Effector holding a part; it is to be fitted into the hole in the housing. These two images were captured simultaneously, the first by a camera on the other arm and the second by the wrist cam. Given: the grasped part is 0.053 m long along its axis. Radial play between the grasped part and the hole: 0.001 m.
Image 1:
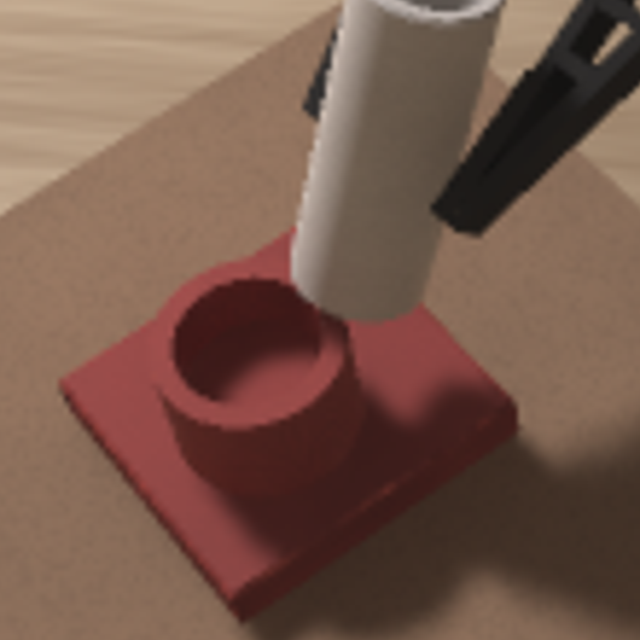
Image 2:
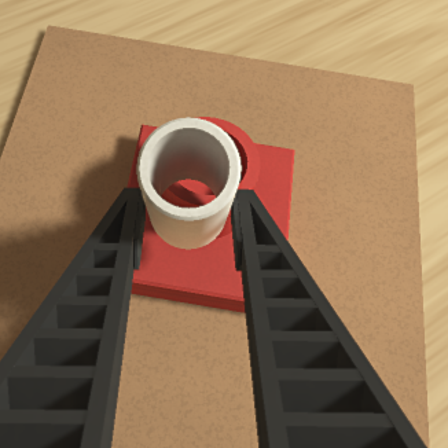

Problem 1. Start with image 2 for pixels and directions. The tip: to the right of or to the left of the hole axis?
Left

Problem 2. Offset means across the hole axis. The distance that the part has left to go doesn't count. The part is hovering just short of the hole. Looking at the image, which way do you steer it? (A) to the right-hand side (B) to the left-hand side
A

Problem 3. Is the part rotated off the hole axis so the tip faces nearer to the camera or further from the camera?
Further

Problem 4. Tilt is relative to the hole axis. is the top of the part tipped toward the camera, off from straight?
yes

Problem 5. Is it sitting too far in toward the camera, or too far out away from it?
Too far in toward the camera

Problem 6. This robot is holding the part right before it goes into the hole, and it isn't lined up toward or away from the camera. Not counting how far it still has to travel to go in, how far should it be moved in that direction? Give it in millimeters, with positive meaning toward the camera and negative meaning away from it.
-18.2 mm

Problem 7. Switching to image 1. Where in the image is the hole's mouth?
(247, 340)

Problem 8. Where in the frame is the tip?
(359, 272)

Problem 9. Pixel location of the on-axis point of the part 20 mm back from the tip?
(384, 167)

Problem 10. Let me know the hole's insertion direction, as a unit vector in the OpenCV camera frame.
[0.12, 0.57, 0.81]

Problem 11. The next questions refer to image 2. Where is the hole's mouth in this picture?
(208, 159)

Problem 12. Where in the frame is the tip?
(188, 209)

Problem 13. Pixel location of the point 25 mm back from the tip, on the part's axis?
(188, 192)

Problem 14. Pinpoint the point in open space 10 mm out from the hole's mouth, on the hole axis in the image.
(211, 140)

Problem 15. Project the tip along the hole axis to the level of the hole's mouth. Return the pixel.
(187, 216)

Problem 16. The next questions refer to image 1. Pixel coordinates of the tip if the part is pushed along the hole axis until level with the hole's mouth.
(361, 286)
